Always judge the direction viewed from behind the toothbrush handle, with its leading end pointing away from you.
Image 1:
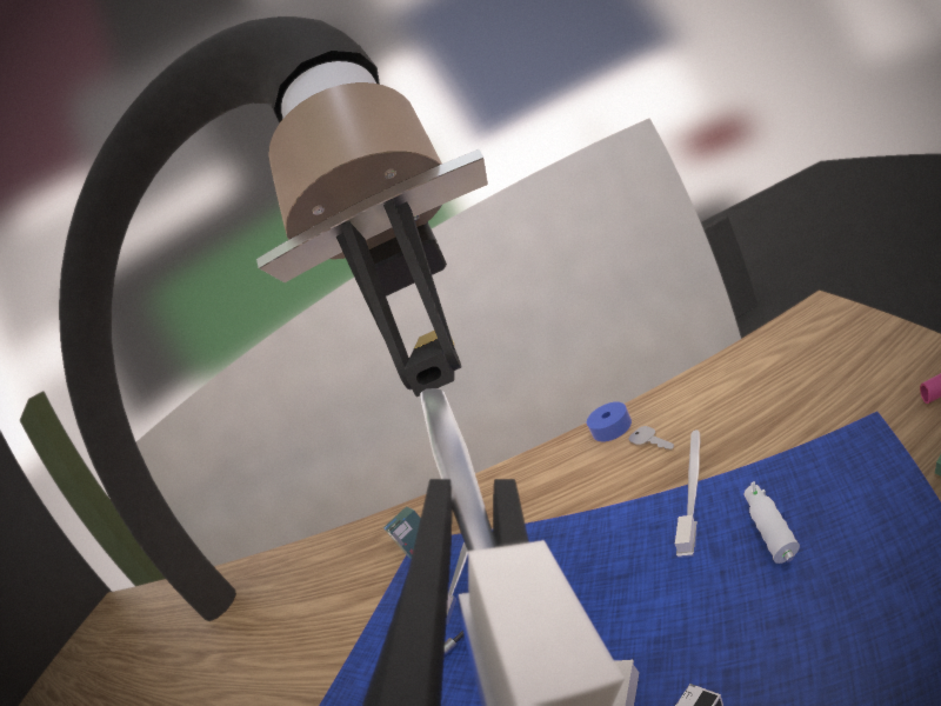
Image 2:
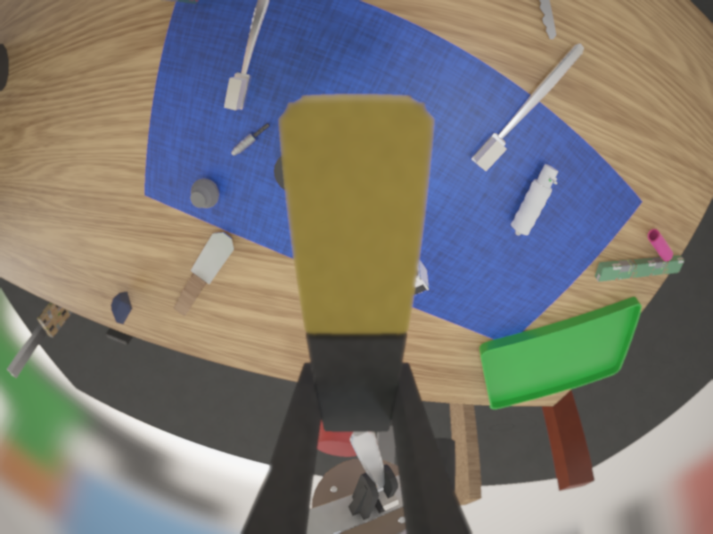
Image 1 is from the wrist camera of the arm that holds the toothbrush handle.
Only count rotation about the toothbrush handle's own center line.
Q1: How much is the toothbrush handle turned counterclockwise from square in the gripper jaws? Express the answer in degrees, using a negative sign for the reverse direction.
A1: 1

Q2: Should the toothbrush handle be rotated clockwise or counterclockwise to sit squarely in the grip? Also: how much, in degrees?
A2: Clockwise, 1°
